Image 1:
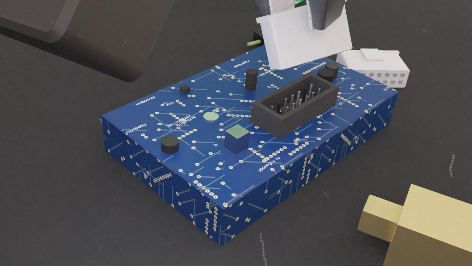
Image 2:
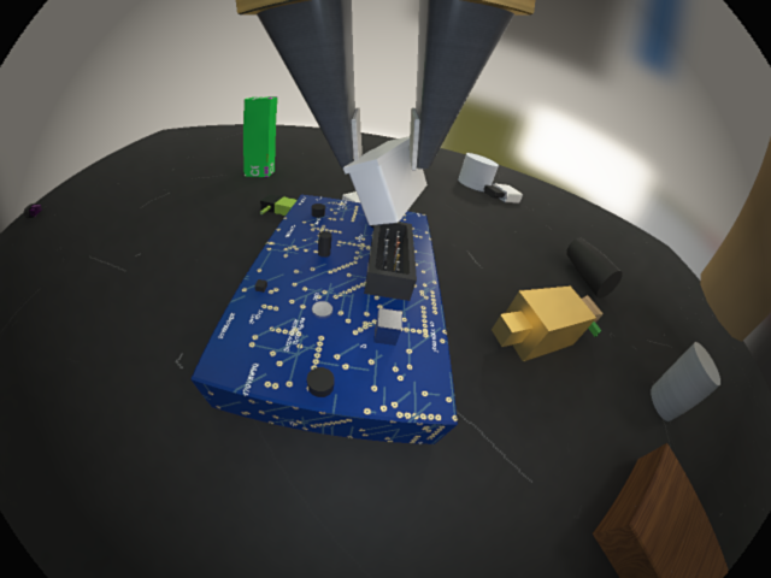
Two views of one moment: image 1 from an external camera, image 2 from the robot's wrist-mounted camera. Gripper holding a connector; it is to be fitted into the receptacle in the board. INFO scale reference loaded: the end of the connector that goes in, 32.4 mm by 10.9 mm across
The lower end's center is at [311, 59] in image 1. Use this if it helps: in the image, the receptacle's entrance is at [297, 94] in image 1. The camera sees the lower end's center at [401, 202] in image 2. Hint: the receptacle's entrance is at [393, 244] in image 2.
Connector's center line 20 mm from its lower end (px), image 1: [301, 8]
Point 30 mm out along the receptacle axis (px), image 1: [308, 25]
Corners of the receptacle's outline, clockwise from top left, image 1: [259, 102], [311, 75], [332, 86], [281, 115]
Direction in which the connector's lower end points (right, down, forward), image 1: [0.23, 0.94, 0.23]
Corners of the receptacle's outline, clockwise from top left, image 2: [380, 220], [407, 225], [410, 274], [375, 269]
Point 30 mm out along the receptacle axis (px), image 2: [412, 165]
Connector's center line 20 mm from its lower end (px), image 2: [383, 149]
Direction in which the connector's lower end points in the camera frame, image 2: [0.30, 0.76, 0.57]
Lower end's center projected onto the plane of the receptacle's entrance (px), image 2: [393, 235]
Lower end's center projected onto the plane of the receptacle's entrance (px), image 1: [306, 89]

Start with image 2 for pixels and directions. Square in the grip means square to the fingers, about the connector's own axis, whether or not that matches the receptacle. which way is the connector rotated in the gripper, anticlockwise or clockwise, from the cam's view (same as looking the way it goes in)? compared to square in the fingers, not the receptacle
clockwise

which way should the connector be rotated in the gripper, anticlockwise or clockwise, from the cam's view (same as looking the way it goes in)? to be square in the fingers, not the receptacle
anticlockwise

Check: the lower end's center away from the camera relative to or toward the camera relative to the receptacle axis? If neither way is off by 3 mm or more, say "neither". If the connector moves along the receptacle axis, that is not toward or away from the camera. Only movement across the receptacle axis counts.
Away

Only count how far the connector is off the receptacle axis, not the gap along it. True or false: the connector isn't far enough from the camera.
False

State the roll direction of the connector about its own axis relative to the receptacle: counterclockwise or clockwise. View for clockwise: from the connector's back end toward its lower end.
Clockwise

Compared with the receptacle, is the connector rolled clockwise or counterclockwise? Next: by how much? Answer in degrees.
Clockwise, 22 deg

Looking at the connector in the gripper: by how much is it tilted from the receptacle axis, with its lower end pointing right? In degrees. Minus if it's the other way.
29

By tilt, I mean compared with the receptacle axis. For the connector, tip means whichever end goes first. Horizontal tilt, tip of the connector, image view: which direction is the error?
Right

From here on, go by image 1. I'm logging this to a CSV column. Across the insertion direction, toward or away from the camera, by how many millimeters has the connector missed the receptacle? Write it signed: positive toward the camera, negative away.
-5.1

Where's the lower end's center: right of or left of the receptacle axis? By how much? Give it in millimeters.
Right, 3.3 mm

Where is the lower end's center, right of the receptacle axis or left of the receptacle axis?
Right
